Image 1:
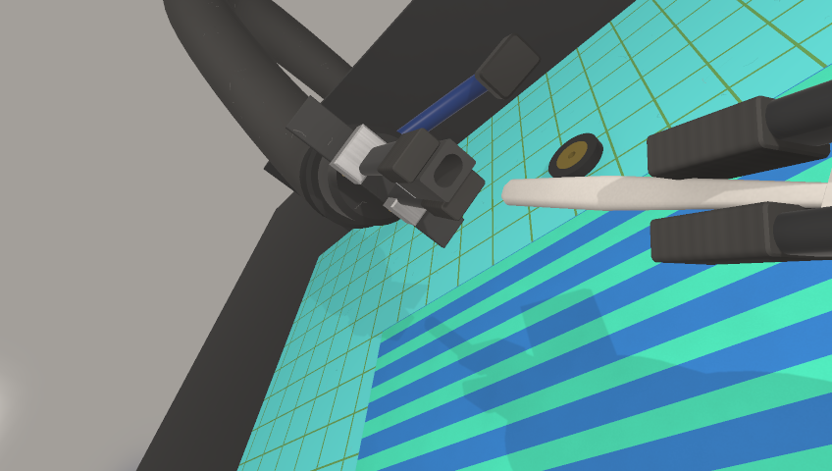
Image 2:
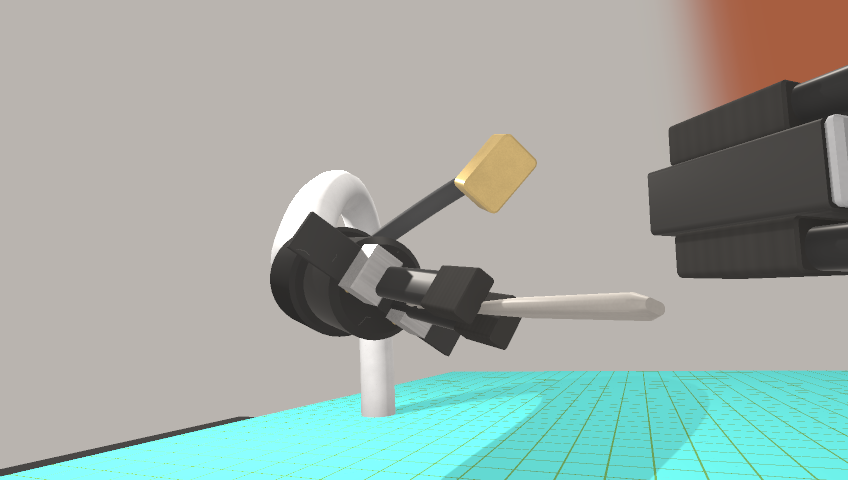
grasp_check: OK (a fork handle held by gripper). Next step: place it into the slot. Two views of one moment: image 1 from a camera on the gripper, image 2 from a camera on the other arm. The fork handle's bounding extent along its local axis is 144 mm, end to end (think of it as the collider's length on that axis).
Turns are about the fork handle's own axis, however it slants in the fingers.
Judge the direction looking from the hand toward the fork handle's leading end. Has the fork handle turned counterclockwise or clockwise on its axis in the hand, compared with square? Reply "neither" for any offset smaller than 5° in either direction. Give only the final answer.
clockwise

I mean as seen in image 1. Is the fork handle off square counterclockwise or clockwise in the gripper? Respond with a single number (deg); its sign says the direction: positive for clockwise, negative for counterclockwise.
12

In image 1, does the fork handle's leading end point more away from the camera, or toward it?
away

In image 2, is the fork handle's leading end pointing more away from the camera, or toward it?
toward

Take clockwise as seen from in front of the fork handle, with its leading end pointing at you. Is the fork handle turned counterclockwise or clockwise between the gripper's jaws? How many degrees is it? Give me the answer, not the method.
counterclockwise, 12°

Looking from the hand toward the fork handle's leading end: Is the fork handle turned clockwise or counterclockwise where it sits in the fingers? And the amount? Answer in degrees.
clockwise, 12°
